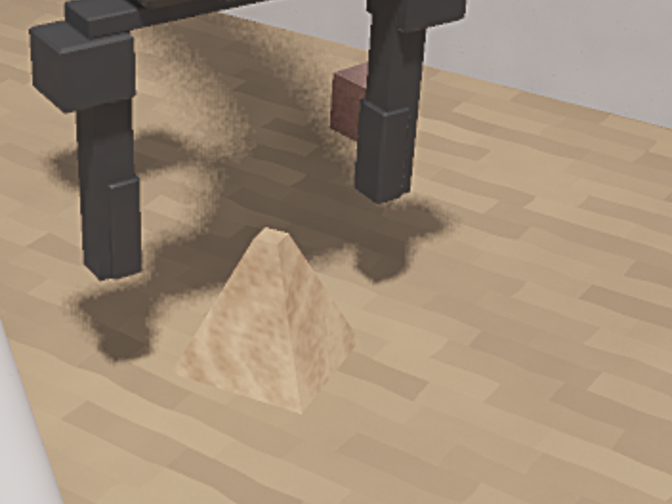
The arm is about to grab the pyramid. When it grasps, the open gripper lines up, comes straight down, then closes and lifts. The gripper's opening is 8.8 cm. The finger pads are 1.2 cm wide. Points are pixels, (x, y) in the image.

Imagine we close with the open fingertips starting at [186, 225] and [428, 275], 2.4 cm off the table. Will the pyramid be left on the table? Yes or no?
Yes
